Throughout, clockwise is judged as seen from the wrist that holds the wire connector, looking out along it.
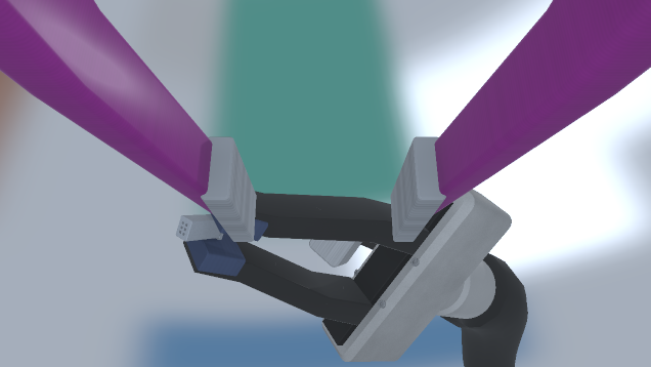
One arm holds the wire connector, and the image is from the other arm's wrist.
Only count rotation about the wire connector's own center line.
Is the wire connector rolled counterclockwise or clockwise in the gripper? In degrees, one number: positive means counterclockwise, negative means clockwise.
-14
